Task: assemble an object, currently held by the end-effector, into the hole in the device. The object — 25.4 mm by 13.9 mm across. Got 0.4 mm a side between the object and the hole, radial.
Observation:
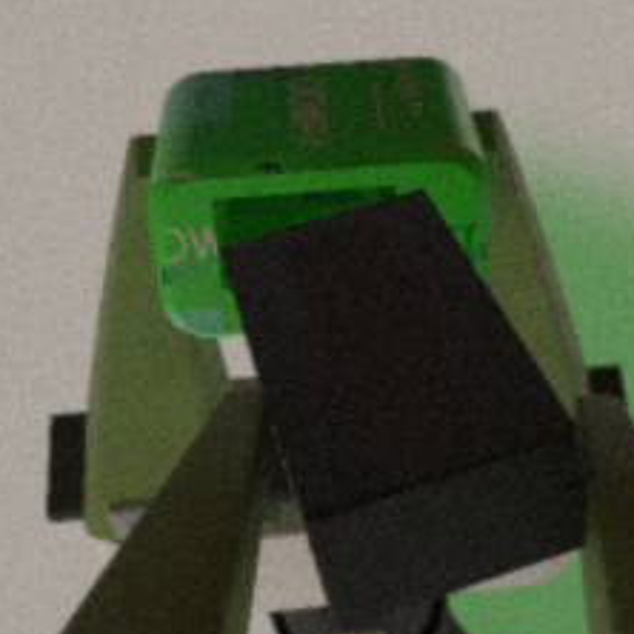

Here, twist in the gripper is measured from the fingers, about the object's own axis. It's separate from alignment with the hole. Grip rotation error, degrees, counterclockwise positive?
+11.6°

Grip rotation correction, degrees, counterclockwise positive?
-11.6°

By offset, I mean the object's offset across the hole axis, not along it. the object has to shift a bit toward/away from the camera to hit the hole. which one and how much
away, 9.7 mm

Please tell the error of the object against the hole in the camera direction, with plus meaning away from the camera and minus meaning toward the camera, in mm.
-9.7 mm

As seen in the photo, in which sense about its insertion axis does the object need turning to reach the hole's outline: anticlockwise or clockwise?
clockwise

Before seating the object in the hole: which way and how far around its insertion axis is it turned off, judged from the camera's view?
counterclockwise 7.9°

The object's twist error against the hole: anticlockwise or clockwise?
The twist error is anticlockwise.

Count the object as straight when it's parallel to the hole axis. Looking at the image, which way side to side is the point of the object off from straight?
Left

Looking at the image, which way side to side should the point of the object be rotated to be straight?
Right

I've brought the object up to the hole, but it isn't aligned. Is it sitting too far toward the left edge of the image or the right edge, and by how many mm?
The right edge, 2.6 mm

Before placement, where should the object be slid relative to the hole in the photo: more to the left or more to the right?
It should be slid more to the left.

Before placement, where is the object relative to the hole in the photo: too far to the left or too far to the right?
It's too far to the right.

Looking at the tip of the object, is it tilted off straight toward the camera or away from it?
Away

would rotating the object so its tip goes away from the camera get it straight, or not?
no

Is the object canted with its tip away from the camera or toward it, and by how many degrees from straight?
Tip away from the camera, 3.2°
